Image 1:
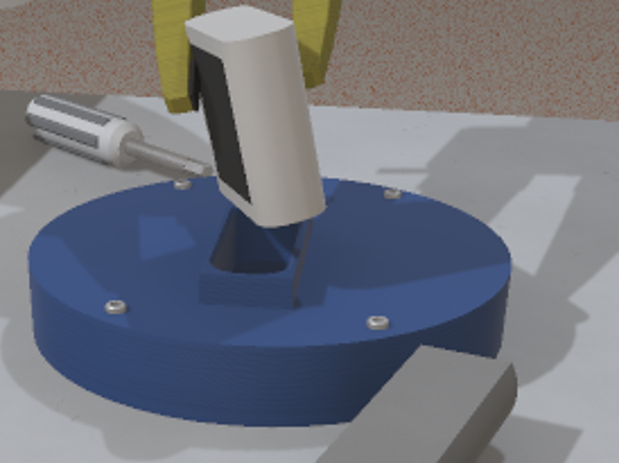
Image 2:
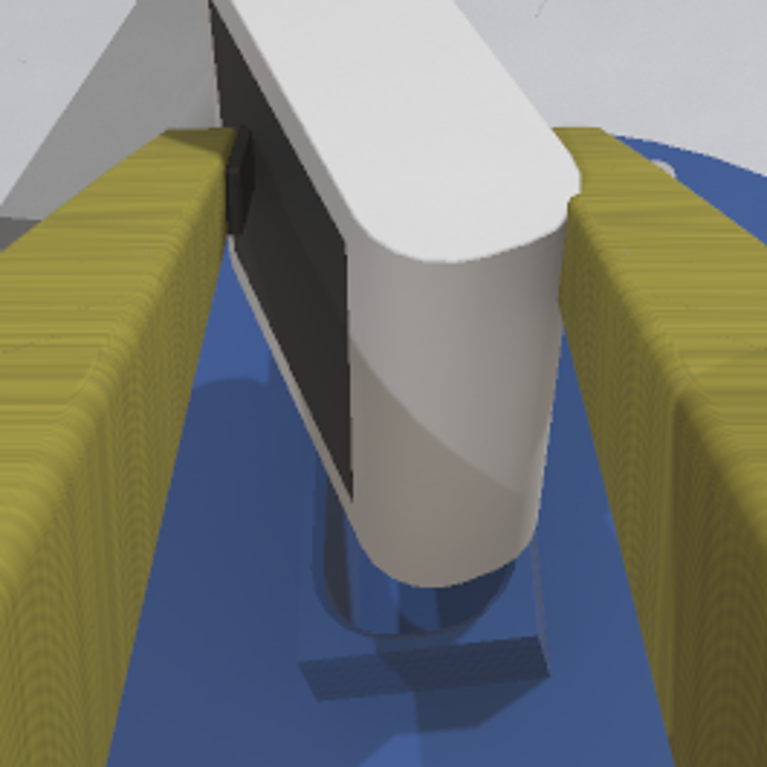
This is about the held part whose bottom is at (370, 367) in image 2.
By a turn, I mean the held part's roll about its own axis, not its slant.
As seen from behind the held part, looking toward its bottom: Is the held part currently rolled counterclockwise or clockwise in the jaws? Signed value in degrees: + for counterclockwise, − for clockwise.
23

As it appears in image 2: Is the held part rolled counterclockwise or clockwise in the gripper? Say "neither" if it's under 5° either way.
Counterclockwise

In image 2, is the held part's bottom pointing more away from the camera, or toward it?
Away

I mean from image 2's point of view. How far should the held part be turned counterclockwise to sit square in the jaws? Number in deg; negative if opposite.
-23

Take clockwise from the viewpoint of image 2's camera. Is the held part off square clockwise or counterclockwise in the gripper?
Counterclockwise
